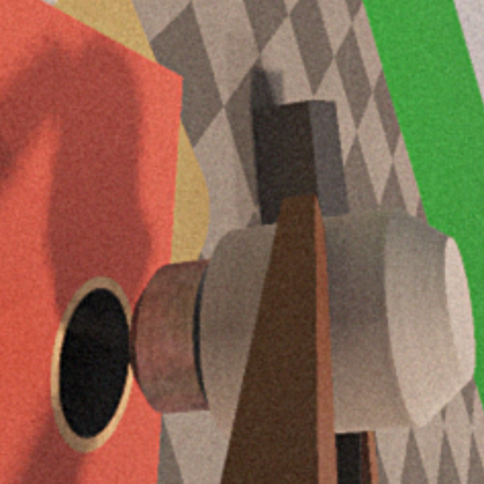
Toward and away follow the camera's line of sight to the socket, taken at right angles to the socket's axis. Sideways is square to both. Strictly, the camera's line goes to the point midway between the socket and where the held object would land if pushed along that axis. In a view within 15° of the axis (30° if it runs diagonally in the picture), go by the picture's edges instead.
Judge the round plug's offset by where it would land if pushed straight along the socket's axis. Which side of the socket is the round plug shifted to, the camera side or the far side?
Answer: The camera side, 2.9 mm.

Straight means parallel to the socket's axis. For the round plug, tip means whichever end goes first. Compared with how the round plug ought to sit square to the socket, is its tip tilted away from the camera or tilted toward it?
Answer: Toward it

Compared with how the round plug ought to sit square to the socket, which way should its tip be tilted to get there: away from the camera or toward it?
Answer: Away from the camera

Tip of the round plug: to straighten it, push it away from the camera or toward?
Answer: Away

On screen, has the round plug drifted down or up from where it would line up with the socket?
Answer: Up

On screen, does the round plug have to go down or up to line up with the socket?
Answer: Down
